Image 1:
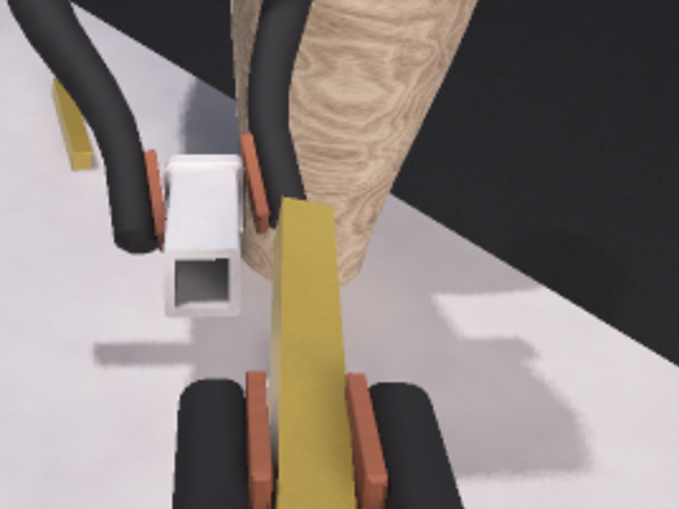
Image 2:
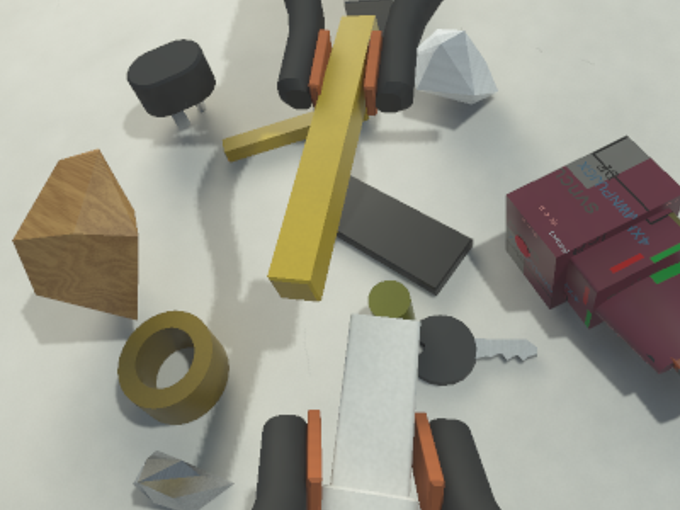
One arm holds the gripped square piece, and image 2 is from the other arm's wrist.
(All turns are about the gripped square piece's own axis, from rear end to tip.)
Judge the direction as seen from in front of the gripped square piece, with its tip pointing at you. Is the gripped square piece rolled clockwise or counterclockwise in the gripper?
Counterclockwise
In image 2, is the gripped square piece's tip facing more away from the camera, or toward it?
Toward
